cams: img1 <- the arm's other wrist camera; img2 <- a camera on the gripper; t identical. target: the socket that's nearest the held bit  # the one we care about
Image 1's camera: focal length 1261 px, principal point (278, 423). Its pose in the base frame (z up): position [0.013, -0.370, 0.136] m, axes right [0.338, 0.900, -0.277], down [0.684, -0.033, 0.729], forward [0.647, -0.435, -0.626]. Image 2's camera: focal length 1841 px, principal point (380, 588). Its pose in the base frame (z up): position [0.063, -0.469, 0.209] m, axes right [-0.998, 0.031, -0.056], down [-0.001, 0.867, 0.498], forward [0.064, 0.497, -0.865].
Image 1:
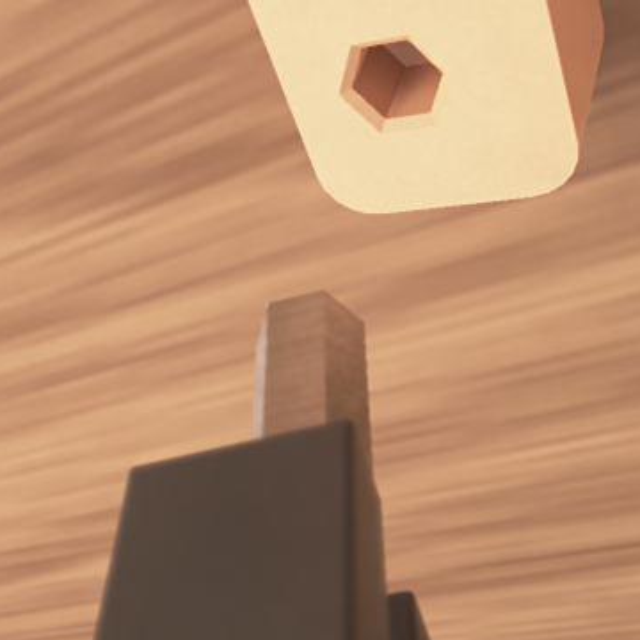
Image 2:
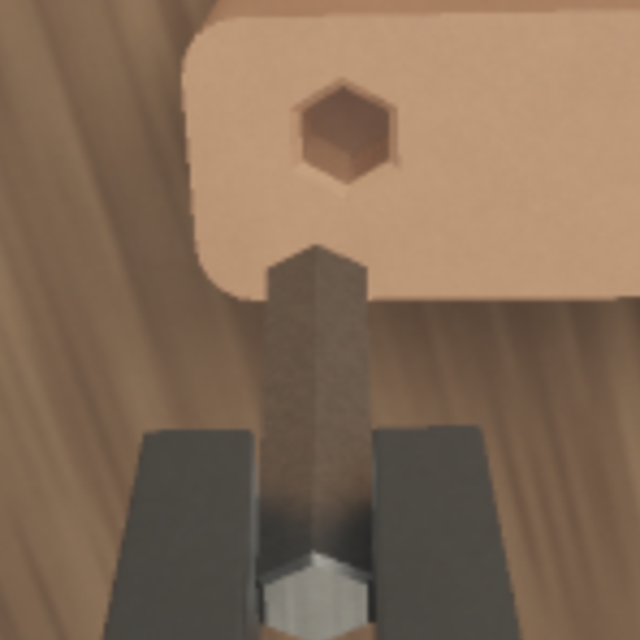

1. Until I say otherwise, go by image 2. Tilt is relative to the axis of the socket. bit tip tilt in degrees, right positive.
-8
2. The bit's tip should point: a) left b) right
b
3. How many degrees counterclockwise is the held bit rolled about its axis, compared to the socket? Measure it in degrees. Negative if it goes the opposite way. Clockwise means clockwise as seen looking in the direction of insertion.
-2
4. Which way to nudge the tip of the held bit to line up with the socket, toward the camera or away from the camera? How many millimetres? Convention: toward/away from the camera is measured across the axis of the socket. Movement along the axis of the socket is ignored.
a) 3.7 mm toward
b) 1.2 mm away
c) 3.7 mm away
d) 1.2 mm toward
d
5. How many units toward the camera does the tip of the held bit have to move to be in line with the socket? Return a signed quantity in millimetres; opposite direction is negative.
1.2
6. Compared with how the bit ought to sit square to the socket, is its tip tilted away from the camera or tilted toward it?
Toward it
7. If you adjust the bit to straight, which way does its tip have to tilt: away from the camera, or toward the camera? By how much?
Away from the camera, 16 degrees
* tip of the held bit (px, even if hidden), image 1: (309, 331)
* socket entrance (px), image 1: (394, 86)
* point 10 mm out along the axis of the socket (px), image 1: (372, 141)
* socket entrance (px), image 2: (344, 139)
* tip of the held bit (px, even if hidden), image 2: (317, 286)
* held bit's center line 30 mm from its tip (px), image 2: (316, 538)
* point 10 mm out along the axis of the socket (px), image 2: (336, 168)
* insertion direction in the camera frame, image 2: [0.06, -0.50, 0.87]
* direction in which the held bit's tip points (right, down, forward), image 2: [-0.02, -0.73, 0.68]
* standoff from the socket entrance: 38.6 mm
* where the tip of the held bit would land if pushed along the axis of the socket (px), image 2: (350, 153)
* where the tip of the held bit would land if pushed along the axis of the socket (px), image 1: (405, 79)
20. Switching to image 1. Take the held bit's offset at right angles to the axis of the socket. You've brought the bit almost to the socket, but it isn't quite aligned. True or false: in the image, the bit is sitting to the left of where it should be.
False
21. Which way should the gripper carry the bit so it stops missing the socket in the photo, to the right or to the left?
It should carry it to the left.
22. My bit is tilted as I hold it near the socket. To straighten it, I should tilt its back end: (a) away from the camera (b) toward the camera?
a
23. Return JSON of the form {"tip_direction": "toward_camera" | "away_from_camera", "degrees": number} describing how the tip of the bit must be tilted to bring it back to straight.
{"tip_direction": "toward_camera", "degrees": 13}
